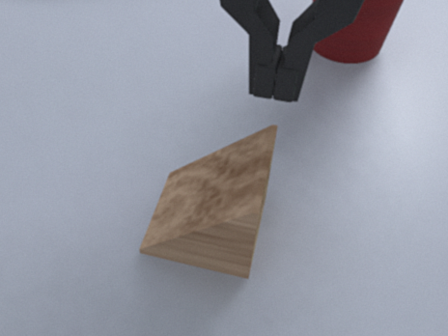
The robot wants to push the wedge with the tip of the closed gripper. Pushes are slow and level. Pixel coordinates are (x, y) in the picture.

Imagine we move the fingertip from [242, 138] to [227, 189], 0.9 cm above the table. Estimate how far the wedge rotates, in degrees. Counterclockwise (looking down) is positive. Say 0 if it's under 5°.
0
